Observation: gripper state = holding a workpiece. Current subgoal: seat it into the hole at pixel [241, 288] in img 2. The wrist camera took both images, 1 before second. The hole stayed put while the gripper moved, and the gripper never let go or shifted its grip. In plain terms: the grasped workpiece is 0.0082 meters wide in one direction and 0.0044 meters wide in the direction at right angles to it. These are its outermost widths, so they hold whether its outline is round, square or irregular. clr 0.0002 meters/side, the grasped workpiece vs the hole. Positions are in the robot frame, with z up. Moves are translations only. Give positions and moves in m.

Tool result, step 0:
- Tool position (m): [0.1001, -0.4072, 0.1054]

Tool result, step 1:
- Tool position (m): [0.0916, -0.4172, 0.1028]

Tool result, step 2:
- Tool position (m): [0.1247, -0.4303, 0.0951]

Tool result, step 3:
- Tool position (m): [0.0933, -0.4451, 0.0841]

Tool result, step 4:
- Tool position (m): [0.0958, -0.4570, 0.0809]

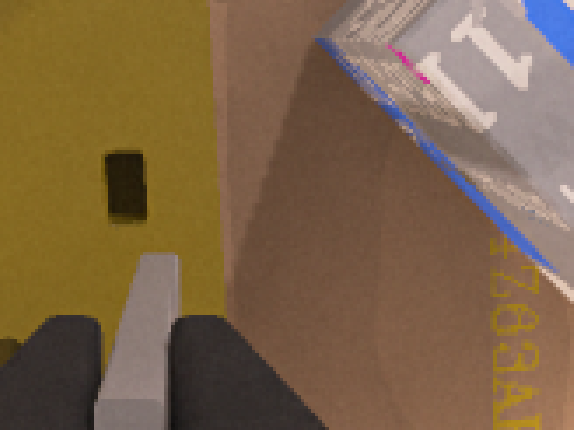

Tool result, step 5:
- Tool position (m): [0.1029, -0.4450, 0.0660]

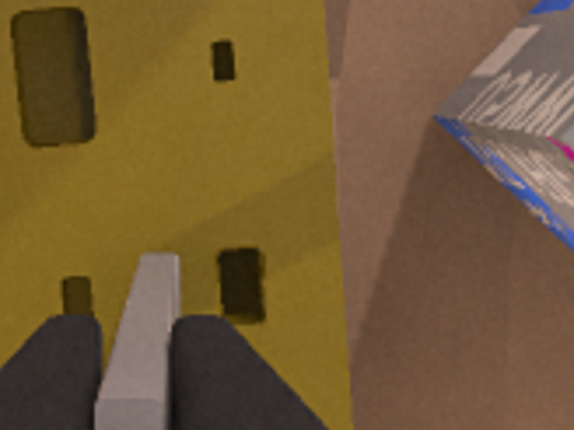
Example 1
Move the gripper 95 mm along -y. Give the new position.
[0.1029, -0.5400, 0.0660]

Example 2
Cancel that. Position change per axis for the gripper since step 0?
[0.0028, -0.0378, -0.0394]
